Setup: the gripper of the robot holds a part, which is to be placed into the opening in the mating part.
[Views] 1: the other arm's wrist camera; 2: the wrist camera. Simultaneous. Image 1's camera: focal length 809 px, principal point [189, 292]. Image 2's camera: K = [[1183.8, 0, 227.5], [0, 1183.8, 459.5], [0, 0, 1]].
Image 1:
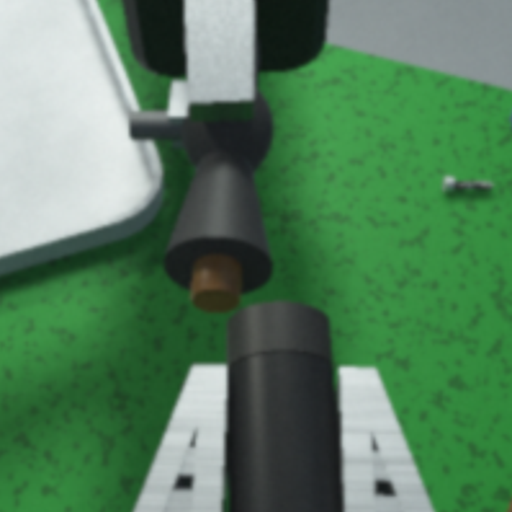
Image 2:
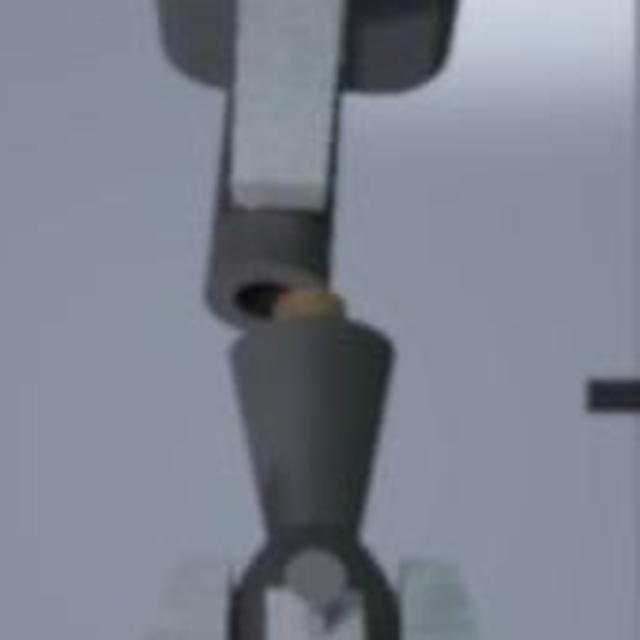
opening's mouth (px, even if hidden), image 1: [277, 325]
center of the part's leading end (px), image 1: [215, 301]
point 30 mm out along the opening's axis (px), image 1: [269, 147]
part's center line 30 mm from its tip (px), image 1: [226, 144]
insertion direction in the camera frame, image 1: [-0.01, 0.88, -0.47]
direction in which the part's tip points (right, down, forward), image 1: [-0.08, 0.85, -0.51]
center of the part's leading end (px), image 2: [311, 306]
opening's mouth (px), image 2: [266, 300]
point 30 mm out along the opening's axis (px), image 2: [245, 553]
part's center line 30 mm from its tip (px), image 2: [313, 594]
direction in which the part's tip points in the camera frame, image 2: [0.02, -0.92, 0.40]
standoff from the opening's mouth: 0.7 cm
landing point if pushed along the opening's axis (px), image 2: [314, 253]
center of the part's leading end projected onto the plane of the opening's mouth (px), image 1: [215, 342]
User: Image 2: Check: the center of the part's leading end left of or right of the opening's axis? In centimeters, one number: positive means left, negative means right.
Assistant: -0.5
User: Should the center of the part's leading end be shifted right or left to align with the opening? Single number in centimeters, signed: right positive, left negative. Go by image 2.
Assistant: -0.5
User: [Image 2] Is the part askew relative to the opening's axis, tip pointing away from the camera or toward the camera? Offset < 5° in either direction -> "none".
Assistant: none
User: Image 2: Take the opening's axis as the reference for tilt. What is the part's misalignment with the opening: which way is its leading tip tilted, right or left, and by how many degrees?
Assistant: Left, 4 degrees
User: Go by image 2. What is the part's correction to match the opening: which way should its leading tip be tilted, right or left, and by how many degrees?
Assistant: Right, 4 degrees
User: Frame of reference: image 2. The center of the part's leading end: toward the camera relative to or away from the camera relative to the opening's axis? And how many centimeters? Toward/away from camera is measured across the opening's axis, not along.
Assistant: toward, 0.9 cm
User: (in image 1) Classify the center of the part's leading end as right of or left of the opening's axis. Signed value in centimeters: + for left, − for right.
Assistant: 0.9
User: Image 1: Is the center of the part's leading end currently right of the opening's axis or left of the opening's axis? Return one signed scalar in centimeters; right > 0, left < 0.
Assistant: -0.9
